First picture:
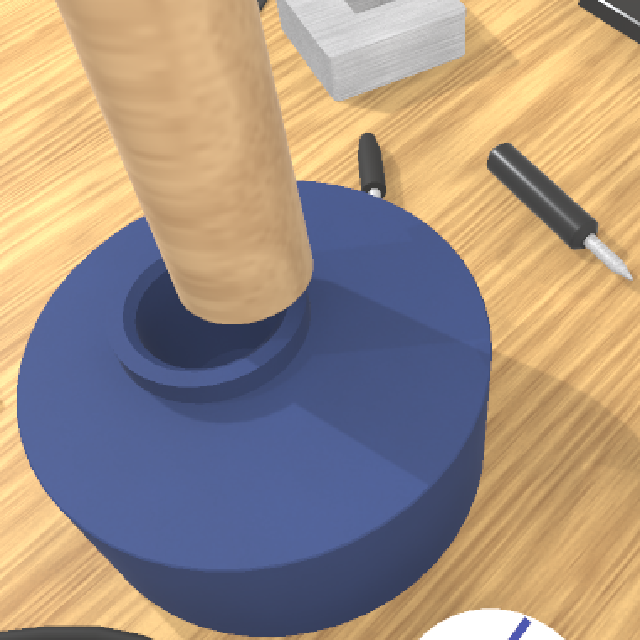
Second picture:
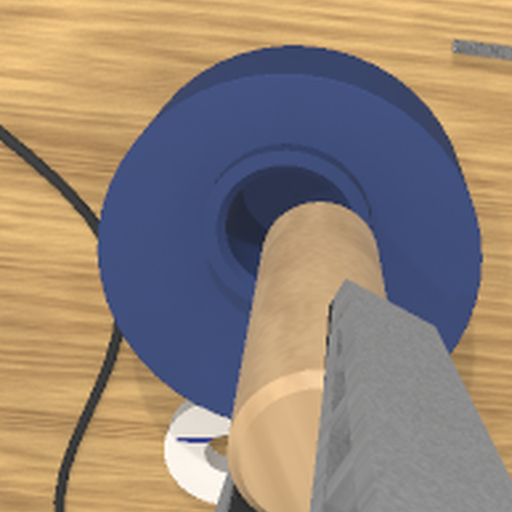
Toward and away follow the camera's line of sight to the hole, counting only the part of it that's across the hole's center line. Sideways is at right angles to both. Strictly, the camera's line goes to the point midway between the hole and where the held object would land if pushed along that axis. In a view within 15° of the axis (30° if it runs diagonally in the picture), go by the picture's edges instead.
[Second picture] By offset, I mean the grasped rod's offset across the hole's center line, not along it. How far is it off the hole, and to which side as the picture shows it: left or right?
8.7 mm to the right
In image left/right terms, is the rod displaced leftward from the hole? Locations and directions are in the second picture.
No
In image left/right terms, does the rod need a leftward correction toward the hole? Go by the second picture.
Yes
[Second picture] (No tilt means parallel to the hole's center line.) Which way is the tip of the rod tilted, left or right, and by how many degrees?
Left, 2 degrees
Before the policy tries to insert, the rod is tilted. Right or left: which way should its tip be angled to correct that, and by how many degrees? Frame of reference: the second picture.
Right, 2 degrees
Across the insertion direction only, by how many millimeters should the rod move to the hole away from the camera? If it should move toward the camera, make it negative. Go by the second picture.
-3.4 mm
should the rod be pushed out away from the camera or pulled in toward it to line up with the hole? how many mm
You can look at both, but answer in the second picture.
pulled in toward the camera, 3.4 mm
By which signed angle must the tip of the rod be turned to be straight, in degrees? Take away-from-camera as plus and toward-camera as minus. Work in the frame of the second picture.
-4°
